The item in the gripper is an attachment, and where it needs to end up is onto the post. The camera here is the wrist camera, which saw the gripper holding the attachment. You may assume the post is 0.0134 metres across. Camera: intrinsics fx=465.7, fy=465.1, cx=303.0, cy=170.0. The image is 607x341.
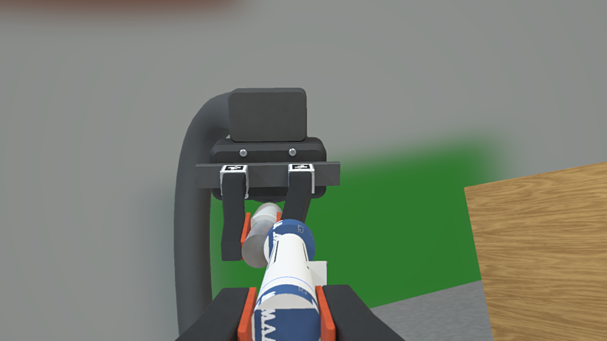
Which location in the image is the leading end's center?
[289, 242]
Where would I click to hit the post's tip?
[258, 251]
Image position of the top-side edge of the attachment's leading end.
[289, 218]
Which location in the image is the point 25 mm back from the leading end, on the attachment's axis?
[288, 265]
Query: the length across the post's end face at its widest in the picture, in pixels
34
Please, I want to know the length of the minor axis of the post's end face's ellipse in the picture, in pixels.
33
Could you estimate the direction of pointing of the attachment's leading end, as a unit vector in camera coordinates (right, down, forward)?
[-0.01, -0.16, 0.99]
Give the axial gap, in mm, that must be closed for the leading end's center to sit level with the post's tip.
Unclear when looking along the axis: probably 0 to 12 mm. A side view would help.
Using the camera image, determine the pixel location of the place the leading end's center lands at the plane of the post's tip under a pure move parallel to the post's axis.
[289, 241]
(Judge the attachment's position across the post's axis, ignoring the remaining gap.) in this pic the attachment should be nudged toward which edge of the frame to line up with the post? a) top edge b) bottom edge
b
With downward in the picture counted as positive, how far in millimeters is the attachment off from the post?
-3.8 mm
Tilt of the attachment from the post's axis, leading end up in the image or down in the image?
Up
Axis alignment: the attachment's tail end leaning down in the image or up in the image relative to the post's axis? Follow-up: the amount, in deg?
9.0° down
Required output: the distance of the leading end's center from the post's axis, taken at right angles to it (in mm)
13.0
